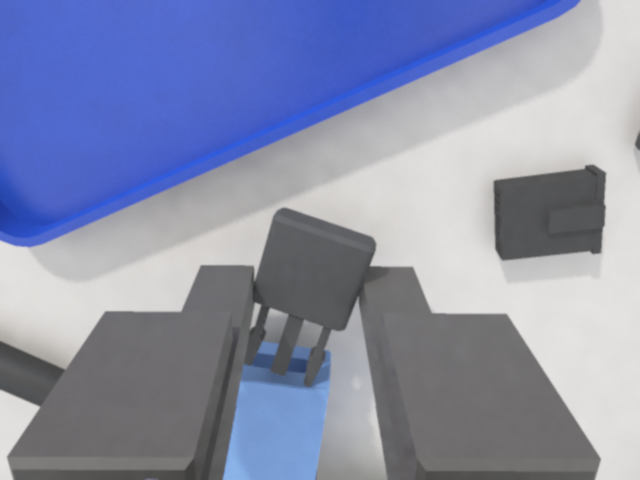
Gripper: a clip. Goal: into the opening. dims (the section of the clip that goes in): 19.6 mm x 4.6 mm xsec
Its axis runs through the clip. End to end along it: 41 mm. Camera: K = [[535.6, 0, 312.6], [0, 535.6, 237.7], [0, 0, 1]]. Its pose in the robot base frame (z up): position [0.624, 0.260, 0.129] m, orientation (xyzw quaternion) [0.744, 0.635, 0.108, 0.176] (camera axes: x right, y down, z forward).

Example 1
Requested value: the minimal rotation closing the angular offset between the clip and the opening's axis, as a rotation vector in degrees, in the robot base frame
[0, -1, 10]

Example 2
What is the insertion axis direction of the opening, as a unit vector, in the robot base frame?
[0.96, -0.28, 0.00]

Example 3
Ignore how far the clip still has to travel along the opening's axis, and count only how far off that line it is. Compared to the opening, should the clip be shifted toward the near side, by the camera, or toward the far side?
Toward the far side, 5.3 mm.

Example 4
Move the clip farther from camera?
Yes

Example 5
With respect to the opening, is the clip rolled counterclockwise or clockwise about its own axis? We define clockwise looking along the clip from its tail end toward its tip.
Clockwise

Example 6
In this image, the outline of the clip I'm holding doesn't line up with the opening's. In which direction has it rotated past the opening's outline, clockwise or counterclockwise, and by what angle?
Clockwise, 6°.

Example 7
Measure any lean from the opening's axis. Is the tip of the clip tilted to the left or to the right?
The tip is tilted to the left.

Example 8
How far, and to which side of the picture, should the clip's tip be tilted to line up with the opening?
10° to the right

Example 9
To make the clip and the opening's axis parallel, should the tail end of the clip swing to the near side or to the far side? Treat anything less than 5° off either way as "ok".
ok

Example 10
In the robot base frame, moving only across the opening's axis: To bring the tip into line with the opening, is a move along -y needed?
Yes

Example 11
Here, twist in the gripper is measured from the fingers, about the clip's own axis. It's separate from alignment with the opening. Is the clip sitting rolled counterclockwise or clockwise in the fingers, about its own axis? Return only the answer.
Clockwise

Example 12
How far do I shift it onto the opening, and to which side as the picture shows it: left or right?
2.7 mm to the left

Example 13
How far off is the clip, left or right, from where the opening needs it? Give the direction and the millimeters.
2.7 mm right

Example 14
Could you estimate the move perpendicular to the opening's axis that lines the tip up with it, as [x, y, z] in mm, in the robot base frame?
[-0.9, -2.9, -5.1]

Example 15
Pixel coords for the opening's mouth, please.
(269, 361)

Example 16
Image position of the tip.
(278, 369)

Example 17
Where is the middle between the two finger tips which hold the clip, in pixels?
(307, 281)

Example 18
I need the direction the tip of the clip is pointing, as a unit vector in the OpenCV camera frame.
[-0.28, 0.87, 0.41]

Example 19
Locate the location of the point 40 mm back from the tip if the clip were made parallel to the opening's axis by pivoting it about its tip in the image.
(294, 224)

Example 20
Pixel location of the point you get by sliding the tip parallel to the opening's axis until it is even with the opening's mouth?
(278, 375)
